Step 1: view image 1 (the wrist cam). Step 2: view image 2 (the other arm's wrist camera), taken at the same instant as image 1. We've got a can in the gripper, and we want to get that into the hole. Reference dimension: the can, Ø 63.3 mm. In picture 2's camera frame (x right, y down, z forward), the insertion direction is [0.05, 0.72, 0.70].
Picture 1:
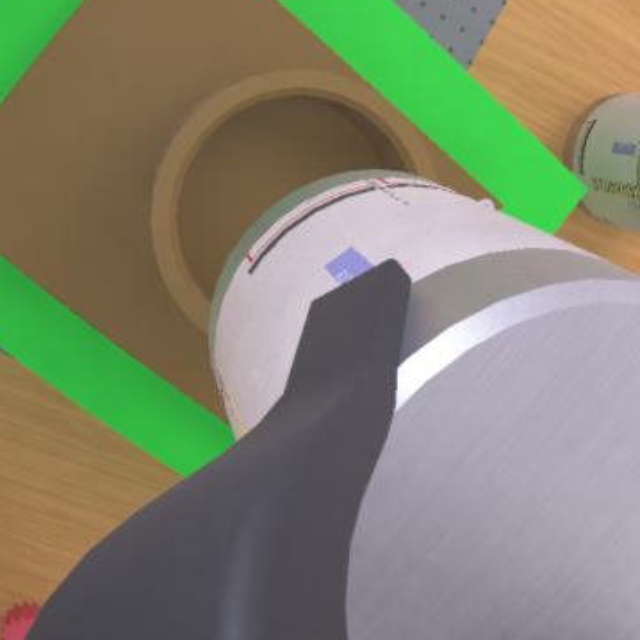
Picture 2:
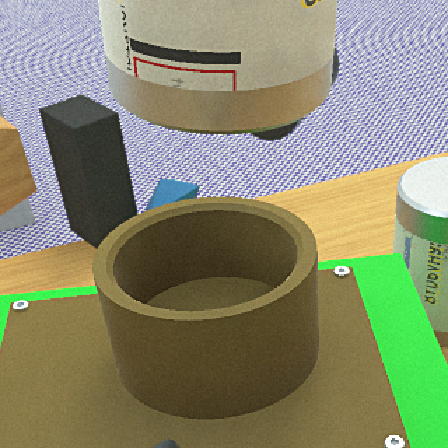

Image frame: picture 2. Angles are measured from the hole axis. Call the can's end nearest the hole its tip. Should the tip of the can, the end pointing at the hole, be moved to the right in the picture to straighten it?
Yes

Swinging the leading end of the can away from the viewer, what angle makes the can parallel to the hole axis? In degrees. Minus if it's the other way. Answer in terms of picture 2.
-2

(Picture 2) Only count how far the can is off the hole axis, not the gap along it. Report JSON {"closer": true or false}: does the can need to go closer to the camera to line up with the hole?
{"closer": false}

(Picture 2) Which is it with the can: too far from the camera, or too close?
Too close to the camera, 8.4 mm.

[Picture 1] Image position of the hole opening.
(300, 219)

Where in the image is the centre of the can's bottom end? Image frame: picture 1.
(365, 326)

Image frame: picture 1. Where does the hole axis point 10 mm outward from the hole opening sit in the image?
(306, 224)

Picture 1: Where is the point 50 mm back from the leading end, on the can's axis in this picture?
(463, 432)

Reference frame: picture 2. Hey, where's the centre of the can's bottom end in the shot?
(220, 88)

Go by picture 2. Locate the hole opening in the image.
(204, 252)

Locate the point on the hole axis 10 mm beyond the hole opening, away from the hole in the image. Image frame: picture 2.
(201, 226)

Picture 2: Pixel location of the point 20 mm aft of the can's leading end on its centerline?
(219, 13)

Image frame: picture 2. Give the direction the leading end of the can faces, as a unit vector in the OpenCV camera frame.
[-0.03, 0.70, 0.71]

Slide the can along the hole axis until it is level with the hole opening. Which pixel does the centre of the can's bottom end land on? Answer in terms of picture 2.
(238, 261)

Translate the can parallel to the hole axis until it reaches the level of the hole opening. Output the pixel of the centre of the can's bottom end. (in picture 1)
(311, 269)

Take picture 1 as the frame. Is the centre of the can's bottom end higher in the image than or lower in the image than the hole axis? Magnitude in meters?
lower, 0.0136 m

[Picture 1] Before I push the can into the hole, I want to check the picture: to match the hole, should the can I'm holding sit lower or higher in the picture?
higher

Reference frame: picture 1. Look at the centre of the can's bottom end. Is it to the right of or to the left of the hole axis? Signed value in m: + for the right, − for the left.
0.0026

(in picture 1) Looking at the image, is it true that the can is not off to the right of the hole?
No

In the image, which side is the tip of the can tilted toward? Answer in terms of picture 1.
Left

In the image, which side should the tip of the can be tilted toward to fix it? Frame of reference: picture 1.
Right
